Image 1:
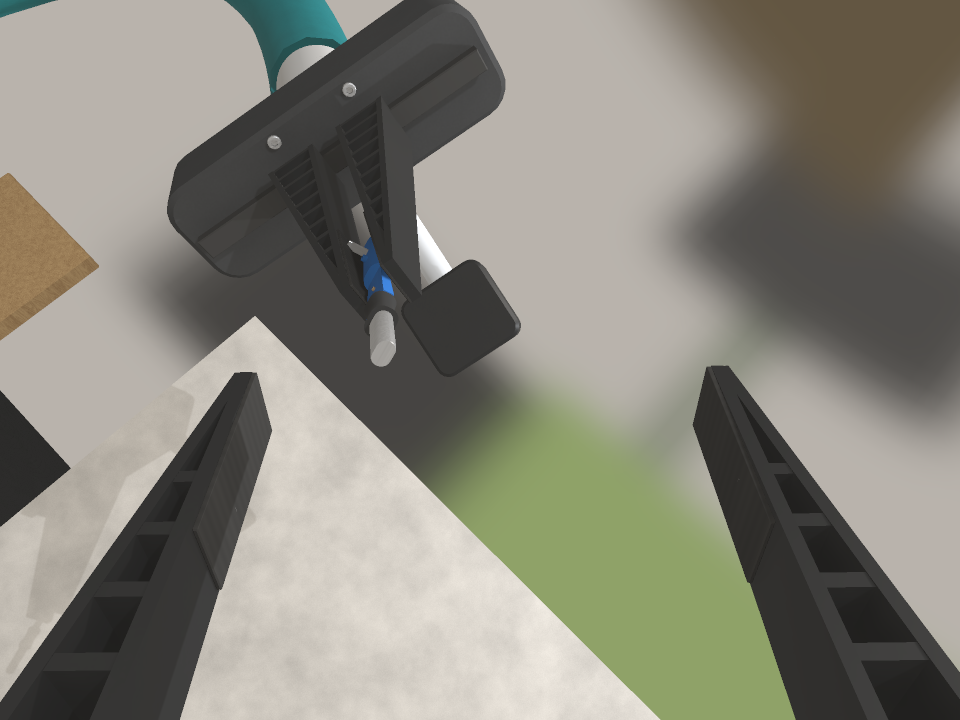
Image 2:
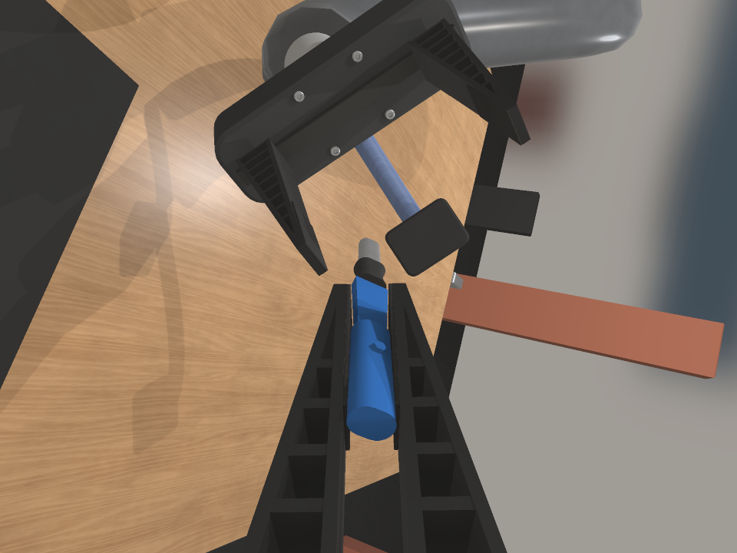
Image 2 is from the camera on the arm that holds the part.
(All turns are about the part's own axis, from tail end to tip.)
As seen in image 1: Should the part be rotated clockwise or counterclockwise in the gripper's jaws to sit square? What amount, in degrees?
Clockwise, 27°
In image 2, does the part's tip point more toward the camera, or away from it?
Away
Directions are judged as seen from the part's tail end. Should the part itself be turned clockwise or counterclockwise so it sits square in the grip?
Counterclockwise
